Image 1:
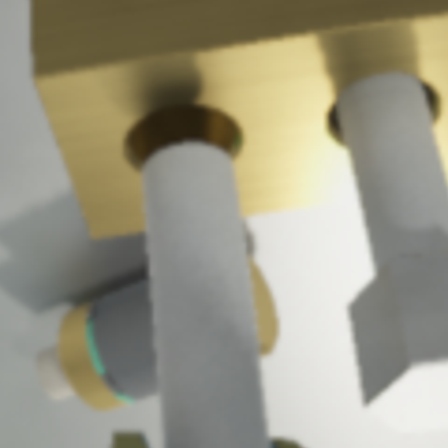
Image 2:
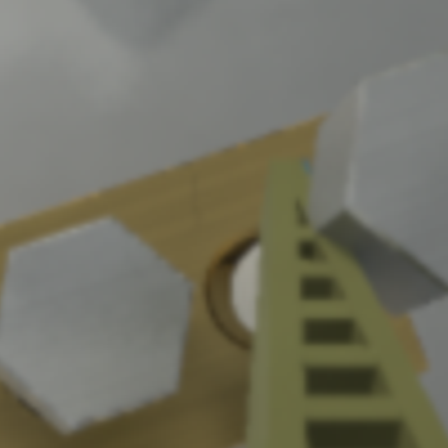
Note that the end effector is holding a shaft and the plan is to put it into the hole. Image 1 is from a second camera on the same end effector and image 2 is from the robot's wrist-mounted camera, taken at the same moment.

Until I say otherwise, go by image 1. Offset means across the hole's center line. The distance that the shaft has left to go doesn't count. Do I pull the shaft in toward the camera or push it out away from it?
Push it out away from the camera, 1.5 mm.
